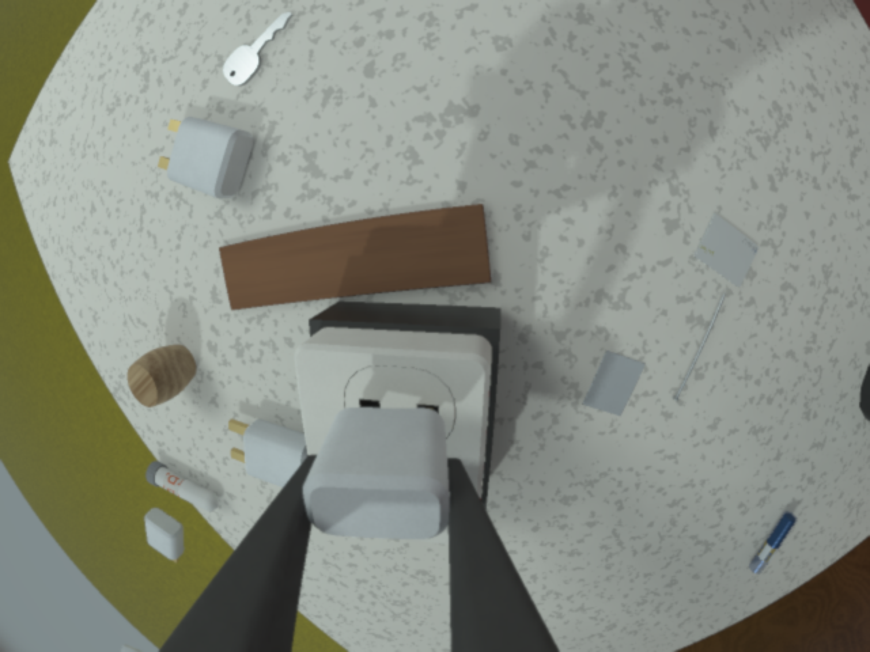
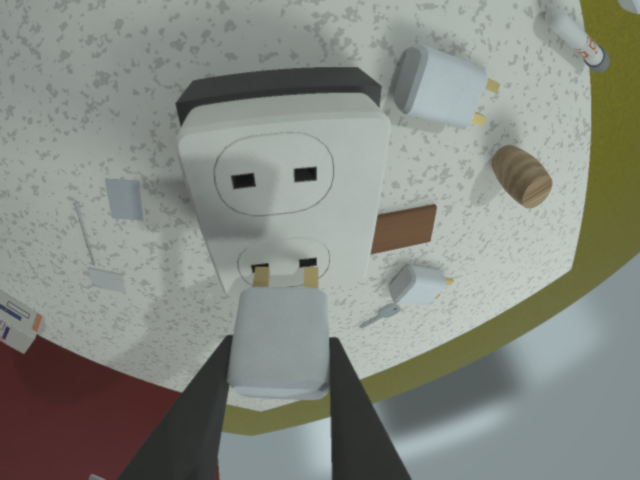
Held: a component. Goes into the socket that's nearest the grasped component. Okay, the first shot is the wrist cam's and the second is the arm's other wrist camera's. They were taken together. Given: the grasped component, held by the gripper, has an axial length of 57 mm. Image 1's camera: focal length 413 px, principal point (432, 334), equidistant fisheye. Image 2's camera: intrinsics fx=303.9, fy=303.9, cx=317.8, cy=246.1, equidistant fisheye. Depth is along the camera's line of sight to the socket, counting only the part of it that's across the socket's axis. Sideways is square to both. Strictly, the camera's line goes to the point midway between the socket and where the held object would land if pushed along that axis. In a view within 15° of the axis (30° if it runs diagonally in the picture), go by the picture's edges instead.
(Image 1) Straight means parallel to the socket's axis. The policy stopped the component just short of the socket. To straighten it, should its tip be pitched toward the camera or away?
Its tip should be pitched toward the camera.
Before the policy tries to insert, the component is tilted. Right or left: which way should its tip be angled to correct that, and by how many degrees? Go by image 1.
Right, 7 degrees
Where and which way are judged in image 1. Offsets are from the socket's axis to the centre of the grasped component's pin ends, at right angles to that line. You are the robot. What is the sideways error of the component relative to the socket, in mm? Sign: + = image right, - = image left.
-0.9 mm
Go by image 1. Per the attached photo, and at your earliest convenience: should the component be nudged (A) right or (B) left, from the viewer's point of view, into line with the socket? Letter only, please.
A
